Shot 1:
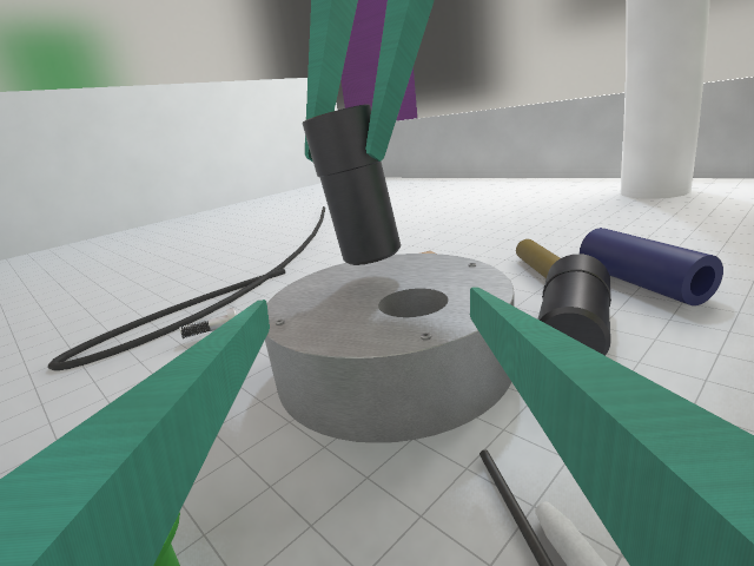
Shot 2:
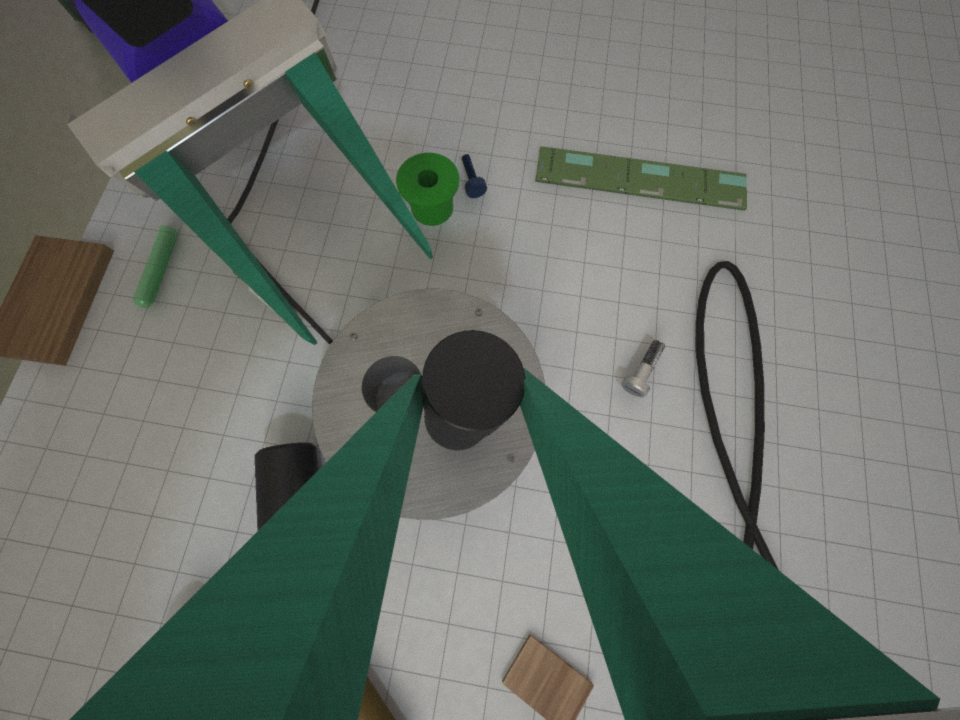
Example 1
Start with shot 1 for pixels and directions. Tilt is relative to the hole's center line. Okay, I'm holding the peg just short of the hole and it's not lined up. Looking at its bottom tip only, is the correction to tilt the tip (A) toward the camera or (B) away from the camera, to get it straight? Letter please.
B

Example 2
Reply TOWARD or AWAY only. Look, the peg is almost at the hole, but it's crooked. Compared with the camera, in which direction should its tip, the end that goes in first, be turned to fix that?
AWAY

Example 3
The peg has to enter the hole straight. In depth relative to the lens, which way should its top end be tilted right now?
Toward the lens

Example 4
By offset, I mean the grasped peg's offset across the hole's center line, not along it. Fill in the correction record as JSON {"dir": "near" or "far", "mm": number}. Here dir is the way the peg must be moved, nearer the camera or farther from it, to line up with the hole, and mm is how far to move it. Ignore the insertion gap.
{"dir": "near", "mm": 34}

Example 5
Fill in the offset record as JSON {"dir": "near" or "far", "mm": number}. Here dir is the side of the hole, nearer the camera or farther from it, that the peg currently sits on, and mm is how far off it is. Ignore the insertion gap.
{"dir": "far", "mm": 34}

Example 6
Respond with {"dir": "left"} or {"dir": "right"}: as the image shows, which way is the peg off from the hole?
{"dir": "left"}

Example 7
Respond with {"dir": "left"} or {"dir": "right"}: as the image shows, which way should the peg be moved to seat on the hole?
{"dir": "right"}

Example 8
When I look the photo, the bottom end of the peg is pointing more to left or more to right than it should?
right

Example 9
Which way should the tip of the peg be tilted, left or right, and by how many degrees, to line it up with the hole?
Left, 7 degrees

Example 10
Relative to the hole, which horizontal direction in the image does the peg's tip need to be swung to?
Left
